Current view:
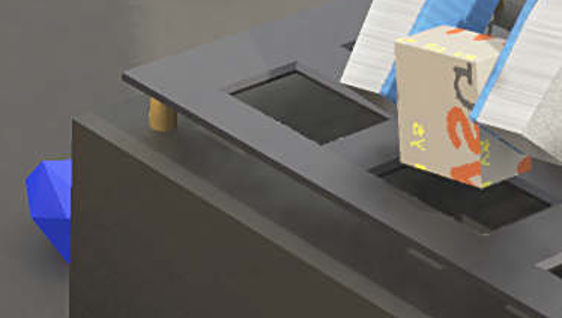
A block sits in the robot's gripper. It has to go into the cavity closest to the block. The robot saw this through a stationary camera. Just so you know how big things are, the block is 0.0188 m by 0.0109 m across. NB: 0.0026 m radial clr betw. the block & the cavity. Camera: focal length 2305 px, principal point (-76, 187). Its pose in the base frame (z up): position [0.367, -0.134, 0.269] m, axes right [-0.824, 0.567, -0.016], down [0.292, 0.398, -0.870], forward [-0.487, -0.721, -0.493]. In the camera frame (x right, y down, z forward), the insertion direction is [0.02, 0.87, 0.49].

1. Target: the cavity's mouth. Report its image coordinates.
(464, 185)
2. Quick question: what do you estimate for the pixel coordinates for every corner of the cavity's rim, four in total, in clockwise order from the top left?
(376, 171), (445, 144), (553, 200), (483, 230)
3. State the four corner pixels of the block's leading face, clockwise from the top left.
(400, 163), (449, 145), (531, 170), (481, 188)
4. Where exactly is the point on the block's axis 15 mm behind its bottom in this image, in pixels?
(461, 80)
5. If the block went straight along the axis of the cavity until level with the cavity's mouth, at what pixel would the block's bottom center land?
(463, 183)
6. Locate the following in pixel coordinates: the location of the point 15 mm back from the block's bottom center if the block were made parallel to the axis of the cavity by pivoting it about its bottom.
(474, 85)
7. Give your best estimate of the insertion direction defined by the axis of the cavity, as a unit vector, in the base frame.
[0.00, 0.00, -1.00]
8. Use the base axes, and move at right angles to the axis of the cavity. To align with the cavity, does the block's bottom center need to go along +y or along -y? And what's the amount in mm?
0.8 mm +y
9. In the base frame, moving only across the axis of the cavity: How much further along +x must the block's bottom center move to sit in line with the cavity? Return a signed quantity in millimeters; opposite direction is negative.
0.6
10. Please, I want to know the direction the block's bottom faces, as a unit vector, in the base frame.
[0.01, 0.20, -0.98]
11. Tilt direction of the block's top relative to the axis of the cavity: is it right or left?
Left
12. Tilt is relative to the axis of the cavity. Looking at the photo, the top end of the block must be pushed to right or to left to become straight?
right
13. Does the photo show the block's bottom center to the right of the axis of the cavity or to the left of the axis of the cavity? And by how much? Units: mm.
0.2 mm left
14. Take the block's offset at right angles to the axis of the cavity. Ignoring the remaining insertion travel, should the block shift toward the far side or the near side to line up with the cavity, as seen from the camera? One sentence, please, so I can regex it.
It should shift toward the near side.
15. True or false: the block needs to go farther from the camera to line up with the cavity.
False
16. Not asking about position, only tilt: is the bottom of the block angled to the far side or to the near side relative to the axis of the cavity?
Near side
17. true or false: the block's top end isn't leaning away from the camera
false
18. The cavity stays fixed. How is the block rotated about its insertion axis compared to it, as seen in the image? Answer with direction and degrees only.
clockwise 2 degrees
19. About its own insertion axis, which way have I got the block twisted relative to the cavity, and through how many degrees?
Clockwise, through 2 degrees.
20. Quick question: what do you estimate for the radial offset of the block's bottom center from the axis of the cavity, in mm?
0.9
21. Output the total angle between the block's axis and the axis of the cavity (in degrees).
11
